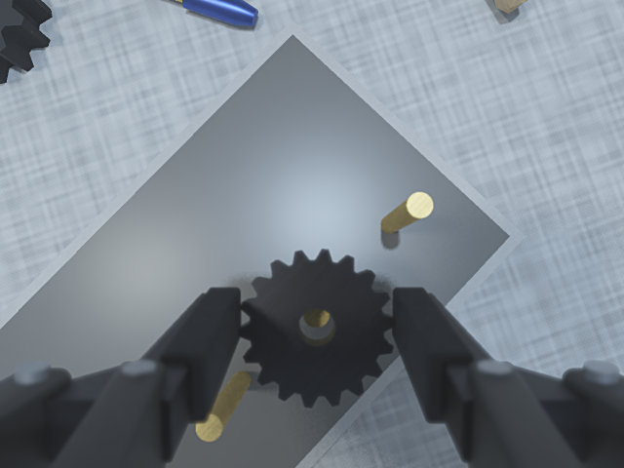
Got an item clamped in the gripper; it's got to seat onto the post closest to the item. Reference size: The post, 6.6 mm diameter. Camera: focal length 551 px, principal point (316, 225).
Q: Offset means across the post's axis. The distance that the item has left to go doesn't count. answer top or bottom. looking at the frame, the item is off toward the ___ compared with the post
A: bottom
